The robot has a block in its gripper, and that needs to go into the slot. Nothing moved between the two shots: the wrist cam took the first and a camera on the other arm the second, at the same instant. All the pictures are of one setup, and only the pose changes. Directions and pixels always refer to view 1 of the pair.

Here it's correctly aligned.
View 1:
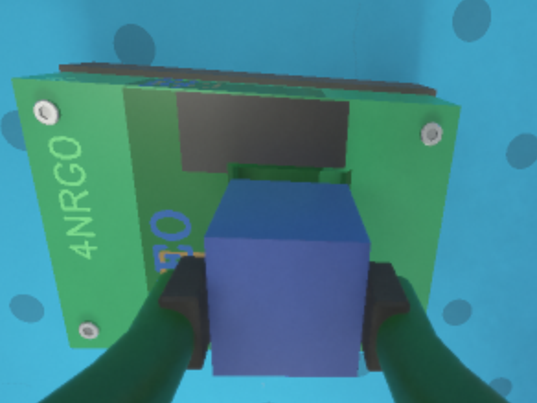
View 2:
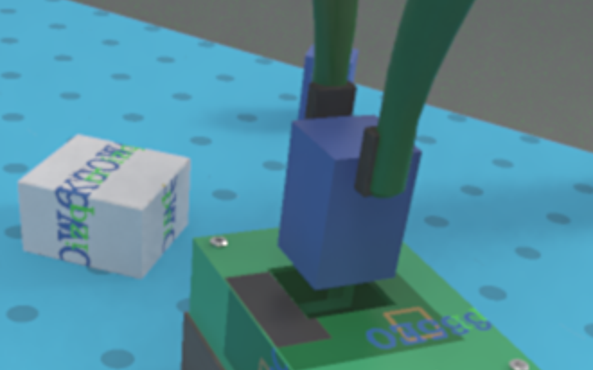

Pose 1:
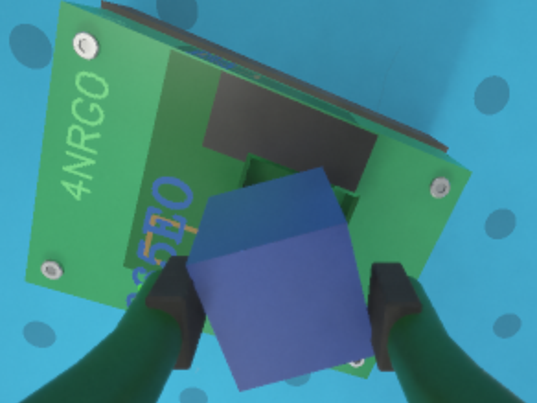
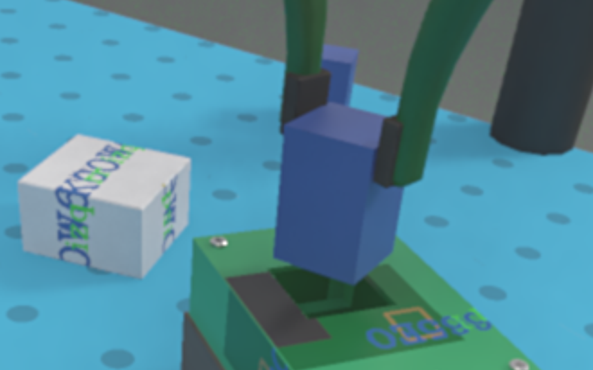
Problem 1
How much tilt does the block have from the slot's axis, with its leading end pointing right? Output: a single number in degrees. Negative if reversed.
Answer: -3.0
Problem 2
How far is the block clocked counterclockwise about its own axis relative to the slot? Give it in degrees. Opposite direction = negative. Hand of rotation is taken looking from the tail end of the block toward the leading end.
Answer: 34.9
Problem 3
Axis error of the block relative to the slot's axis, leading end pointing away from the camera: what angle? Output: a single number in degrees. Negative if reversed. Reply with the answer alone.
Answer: -0.7
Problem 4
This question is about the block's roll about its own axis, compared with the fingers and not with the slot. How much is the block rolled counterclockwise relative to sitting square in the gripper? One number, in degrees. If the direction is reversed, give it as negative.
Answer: 16.9
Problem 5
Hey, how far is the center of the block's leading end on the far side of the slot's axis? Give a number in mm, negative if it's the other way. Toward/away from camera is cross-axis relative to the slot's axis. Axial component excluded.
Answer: -1.9
